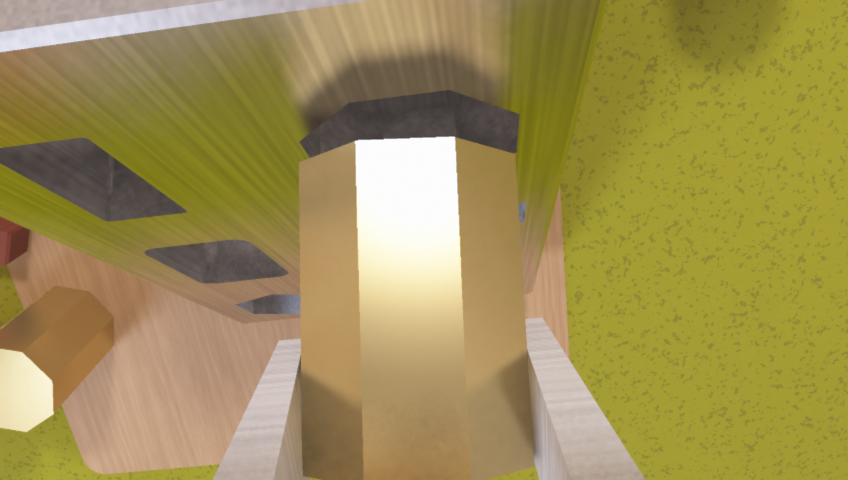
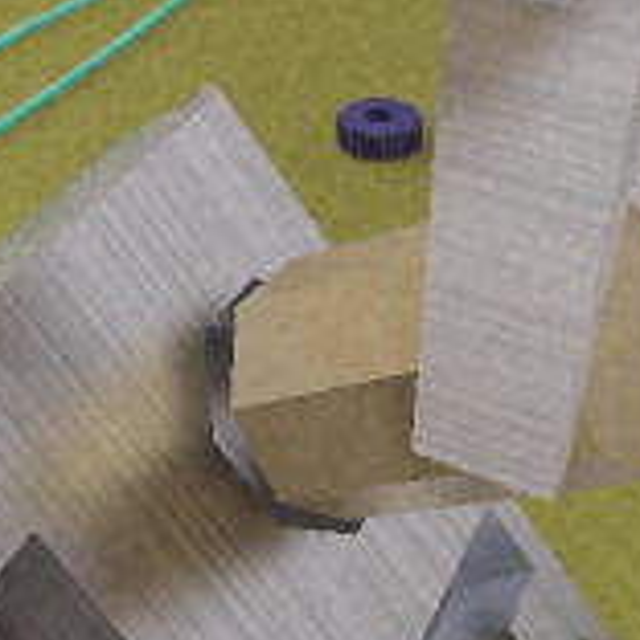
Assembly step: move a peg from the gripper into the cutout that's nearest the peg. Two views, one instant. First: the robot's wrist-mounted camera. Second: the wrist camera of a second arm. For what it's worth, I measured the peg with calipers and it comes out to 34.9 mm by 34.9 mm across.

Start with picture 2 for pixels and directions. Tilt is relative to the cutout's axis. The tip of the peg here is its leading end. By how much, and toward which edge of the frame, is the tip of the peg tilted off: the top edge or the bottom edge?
8° toward the top edge
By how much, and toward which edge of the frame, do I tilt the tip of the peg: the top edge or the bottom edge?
8° toward the bottom edge
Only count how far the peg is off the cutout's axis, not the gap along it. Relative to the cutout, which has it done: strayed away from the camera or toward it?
toward
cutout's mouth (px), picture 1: (413, 147)
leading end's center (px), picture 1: (408, 169)
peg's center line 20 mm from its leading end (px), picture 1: (412, 285)
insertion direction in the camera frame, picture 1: [-0.09, -0.95, 0.29]
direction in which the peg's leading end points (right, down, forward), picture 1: [-0.04, -0.99, 0.15]
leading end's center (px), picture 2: (318, 389)
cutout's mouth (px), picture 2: (304, 405)
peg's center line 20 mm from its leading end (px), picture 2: (434, 365)
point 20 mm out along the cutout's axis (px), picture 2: (409, 361)
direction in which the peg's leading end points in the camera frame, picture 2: [-0.79, 0.21, 0.58]
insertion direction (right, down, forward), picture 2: [-0.74, 0.35, 0.57]
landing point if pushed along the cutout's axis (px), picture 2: (293, 399)
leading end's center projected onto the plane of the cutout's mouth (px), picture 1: (406, 143)
